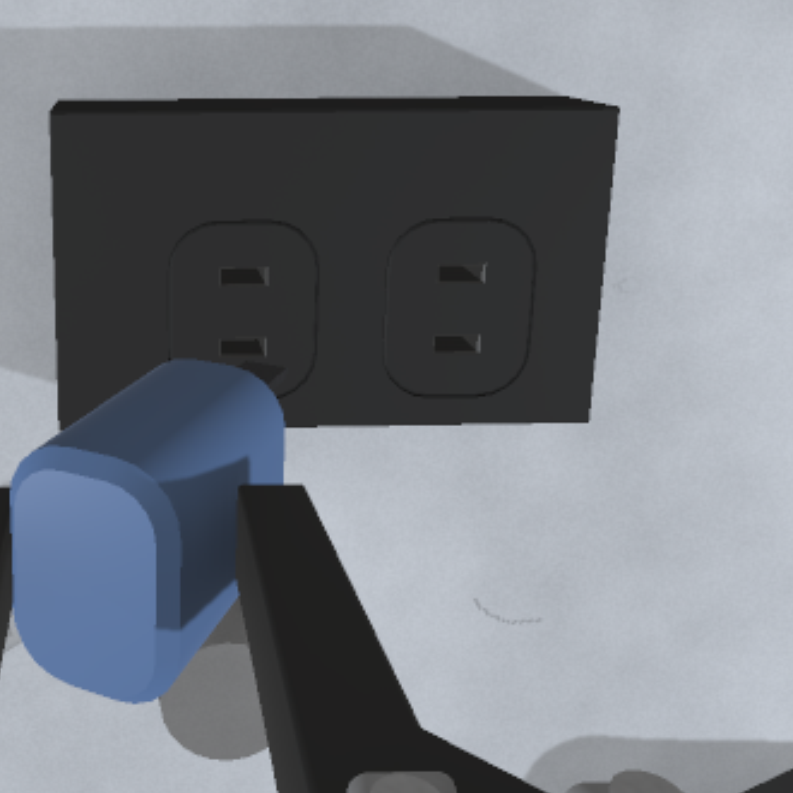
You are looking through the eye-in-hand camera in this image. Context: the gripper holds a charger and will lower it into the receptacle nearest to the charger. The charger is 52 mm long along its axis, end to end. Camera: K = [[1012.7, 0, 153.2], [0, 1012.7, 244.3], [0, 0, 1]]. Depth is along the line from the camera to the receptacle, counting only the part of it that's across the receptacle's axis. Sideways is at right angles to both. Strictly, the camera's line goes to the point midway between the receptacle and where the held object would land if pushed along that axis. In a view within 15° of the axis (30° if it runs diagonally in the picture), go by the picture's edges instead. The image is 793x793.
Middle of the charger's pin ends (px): (265, 409)
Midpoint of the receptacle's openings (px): (243, 312)
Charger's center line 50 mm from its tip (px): (94, 573)
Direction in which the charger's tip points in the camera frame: [0.45, -0.19, 0.87]
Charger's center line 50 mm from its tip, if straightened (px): (334, 606)
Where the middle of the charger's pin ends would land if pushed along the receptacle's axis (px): (243, 347)

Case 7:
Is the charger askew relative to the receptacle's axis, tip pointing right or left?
Right

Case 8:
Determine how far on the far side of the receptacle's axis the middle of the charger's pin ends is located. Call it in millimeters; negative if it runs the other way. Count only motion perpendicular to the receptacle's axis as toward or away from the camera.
5.9

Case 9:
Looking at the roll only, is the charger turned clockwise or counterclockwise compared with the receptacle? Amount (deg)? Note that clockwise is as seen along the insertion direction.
Clockwise, 1°

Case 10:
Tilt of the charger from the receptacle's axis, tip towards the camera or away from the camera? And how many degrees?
Away, 11°

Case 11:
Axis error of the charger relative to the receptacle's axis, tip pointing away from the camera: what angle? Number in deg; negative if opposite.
11
